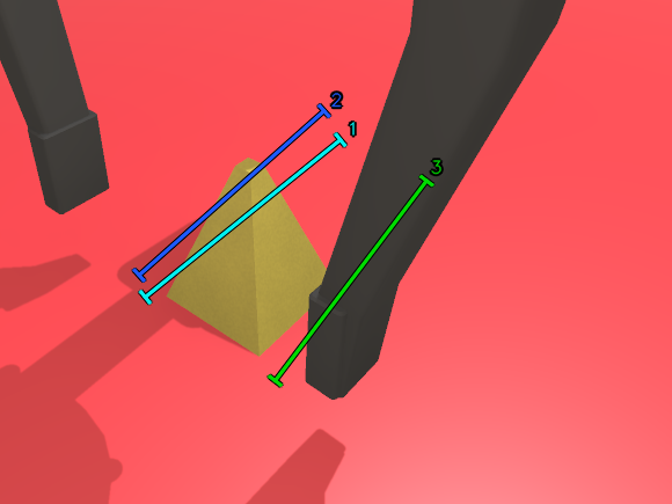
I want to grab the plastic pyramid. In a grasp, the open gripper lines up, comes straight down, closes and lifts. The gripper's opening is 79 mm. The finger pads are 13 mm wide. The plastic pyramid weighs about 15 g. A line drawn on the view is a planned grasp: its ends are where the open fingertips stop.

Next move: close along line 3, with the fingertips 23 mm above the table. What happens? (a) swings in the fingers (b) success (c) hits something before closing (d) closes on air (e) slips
d
